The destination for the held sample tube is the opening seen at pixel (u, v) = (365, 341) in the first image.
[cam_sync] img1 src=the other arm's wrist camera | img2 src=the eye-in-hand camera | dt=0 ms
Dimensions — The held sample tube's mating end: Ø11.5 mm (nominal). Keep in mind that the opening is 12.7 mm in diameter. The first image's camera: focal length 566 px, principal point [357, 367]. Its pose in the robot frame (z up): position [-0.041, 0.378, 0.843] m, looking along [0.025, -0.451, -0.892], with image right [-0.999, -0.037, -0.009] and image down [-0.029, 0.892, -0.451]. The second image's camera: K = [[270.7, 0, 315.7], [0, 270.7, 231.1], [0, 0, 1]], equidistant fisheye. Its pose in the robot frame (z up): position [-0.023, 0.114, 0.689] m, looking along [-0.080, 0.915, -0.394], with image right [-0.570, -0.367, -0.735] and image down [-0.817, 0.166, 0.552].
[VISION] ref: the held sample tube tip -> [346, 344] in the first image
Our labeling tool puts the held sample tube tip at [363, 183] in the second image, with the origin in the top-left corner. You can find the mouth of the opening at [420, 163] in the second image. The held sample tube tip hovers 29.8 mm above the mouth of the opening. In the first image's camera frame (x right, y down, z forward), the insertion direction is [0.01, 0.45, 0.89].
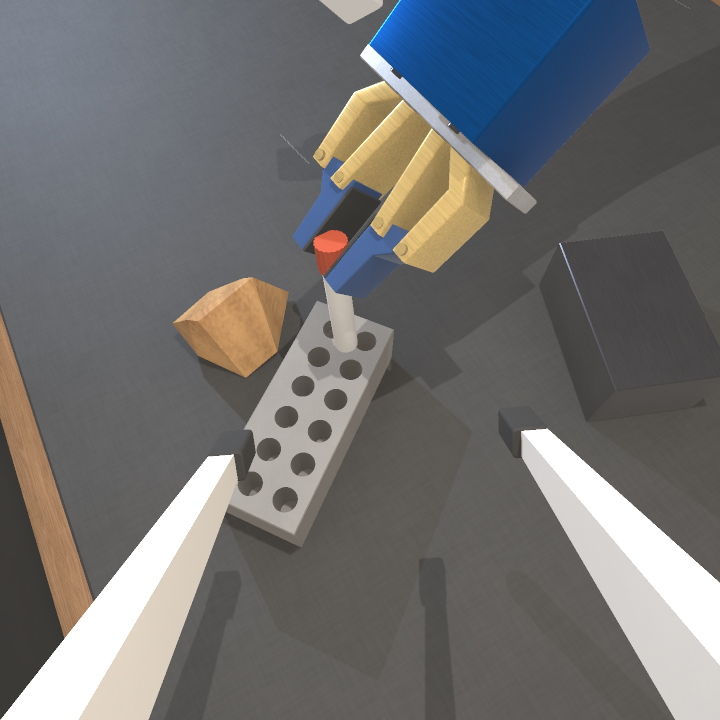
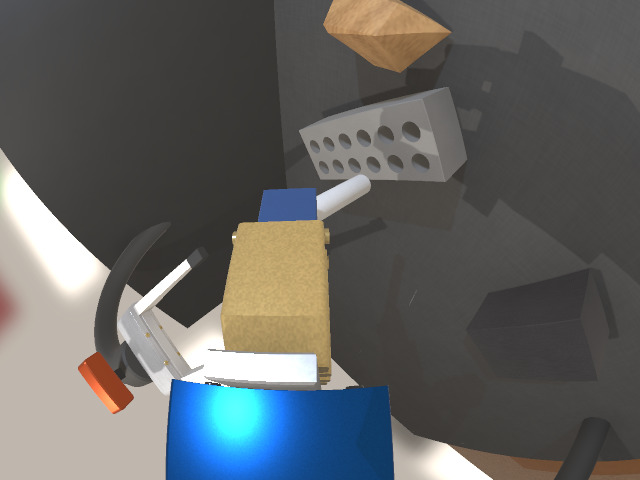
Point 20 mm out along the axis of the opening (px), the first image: [365, 322]
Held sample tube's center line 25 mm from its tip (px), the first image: [341, 310]
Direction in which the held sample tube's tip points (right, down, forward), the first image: [0.08, 0.61, 0.79]
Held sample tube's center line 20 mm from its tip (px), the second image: [341, 195]
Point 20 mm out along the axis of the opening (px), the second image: [402, 178]
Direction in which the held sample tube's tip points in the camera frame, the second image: [0.70, -0.44, 0.57]
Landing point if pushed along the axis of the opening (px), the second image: [393, 162]
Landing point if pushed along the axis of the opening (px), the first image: [347, 370]
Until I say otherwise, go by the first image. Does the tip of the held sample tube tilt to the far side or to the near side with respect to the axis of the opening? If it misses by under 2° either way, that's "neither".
Near side
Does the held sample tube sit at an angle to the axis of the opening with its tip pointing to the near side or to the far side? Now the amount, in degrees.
11.2° to the near side
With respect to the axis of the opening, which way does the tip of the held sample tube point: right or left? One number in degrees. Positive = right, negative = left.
+4.0
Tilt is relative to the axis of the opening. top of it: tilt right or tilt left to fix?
right
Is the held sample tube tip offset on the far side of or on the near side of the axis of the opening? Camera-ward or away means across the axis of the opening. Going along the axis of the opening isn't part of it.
Near side
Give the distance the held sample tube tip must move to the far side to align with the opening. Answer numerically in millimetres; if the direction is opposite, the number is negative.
+18.5
